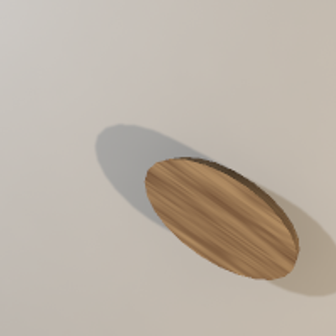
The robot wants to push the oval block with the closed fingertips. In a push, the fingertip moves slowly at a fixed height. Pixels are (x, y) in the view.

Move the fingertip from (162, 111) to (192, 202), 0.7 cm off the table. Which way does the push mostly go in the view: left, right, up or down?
down

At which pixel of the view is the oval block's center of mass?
(227, 218)

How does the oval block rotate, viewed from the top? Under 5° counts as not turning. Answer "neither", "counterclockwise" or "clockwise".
counterclockwise
